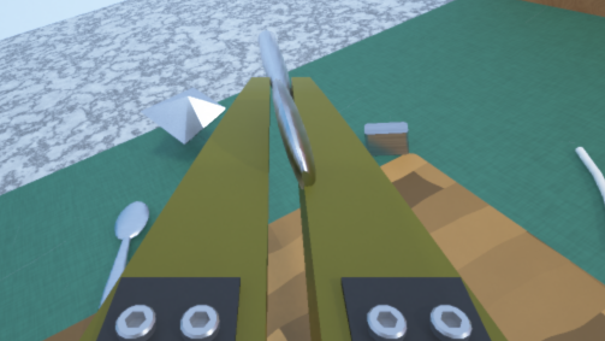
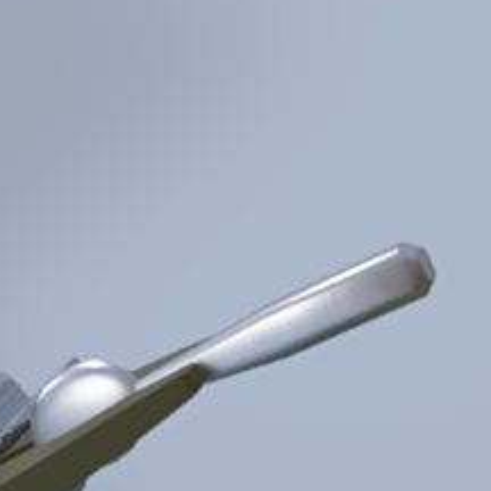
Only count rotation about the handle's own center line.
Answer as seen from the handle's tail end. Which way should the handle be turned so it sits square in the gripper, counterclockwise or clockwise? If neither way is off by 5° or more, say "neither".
clockwise
